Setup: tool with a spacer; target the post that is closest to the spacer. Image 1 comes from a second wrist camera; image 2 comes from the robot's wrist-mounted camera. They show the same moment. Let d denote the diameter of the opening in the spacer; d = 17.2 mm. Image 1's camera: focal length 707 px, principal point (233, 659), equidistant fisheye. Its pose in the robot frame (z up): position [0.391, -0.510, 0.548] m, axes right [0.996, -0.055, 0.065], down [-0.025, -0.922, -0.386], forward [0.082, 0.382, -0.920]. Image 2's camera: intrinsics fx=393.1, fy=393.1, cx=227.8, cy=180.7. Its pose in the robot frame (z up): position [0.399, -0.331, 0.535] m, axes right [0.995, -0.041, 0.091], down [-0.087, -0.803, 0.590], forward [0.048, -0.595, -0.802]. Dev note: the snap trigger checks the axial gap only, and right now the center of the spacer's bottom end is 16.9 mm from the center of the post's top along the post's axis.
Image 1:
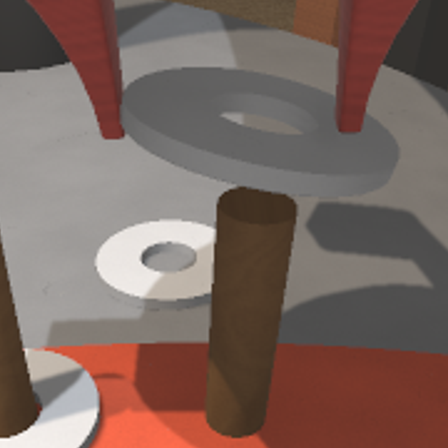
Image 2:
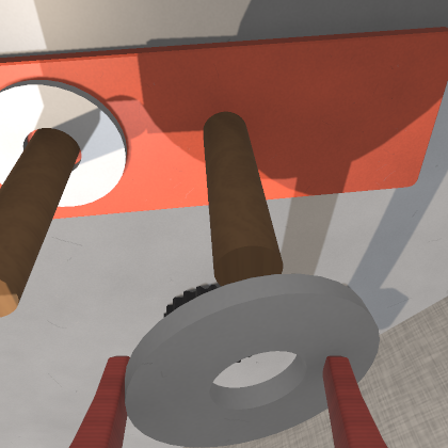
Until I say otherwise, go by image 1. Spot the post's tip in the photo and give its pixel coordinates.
(257, 204)

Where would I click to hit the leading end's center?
(259, 133)

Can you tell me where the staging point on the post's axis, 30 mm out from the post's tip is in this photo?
(274, 54)

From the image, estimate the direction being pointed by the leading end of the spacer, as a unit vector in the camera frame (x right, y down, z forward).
[-0.20, 0.41, 0.89]

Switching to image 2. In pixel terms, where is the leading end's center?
(252, 360)

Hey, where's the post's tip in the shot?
(248, 270)

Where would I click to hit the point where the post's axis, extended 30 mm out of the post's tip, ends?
(275, 429)

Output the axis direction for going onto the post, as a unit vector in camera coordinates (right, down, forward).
[-0.09, -0.59, 0.80]

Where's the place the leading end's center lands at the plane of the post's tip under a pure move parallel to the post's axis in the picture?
(241, 284)

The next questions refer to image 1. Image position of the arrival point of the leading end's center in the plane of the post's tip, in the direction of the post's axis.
(250, 215)

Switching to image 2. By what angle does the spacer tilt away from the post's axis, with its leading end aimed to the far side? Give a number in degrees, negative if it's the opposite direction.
1

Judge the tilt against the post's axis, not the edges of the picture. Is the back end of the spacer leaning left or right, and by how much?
Right, 8°

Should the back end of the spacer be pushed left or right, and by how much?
Left, 8°

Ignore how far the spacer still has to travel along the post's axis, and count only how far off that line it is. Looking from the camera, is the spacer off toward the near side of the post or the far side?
Far side
